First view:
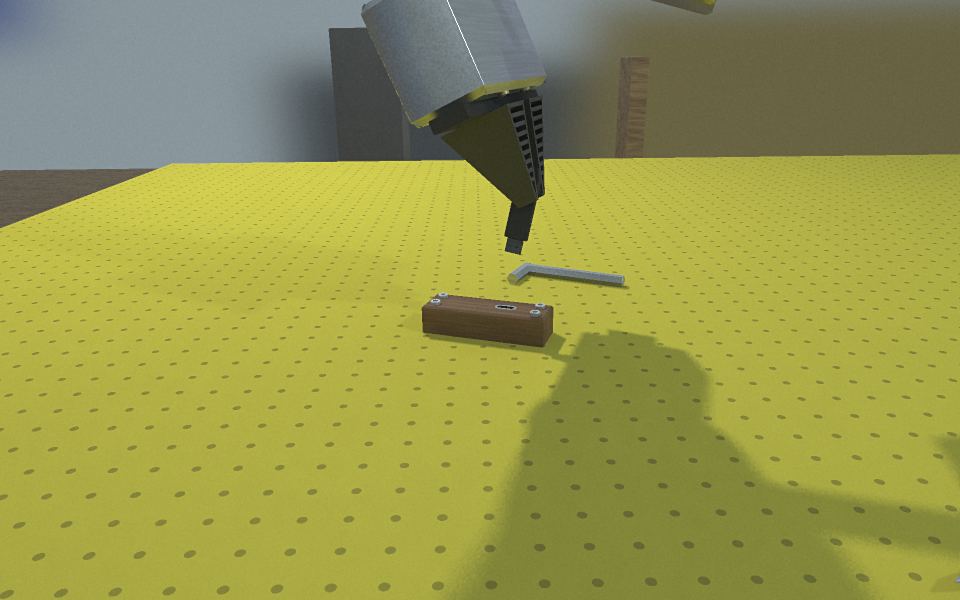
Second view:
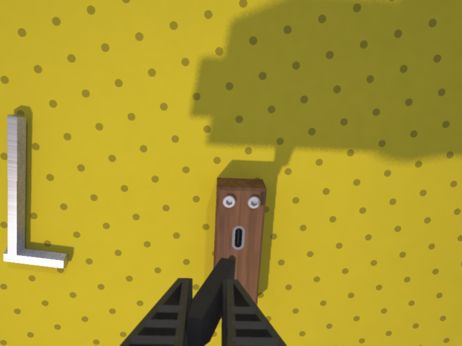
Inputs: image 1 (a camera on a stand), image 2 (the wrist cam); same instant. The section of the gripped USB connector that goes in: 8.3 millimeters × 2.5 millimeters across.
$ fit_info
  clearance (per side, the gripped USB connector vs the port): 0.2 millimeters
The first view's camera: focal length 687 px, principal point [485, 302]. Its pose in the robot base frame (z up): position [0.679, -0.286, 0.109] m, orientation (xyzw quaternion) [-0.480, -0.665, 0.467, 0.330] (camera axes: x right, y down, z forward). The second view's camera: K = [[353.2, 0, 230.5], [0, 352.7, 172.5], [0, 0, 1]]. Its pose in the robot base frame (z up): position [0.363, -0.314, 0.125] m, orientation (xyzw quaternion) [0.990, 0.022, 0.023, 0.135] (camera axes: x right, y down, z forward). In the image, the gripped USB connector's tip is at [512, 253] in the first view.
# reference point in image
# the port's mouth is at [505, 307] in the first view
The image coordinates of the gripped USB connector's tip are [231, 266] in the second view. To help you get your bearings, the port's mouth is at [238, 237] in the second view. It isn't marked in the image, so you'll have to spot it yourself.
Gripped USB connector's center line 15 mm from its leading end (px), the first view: [519, 222]
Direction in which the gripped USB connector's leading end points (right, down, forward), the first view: [-0.21, 0.97, 0.15]
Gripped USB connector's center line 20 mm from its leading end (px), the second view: [217, 291]
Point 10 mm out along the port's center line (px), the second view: [240, 249]
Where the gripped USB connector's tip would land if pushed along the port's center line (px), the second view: [229, 232]
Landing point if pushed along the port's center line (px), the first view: [512, 305]
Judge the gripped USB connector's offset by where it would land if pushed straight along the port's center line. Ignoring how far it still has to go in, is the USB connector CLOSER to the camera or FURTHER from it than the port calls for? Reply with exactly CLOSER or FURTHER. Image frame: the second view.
CLOSER
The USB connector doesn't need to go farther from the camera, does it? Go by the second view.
Yes, it does.
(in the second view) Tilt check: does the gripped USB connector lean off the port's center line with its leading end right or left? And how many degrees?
13° right
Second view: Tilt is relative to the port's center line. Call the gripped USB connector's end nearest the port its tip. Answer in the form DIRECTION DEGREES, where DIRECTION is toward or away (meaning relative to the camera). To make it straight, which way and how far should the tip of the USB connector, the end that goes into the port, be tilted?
toward 11
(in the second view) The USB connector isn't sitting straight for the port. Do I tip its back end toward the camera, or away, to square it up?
Away
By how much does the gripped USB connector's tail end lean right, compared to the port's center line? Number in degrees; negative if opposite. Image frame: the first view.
+12
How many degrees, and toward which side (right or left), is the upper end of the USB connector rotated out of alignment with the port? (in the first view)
12° to the right
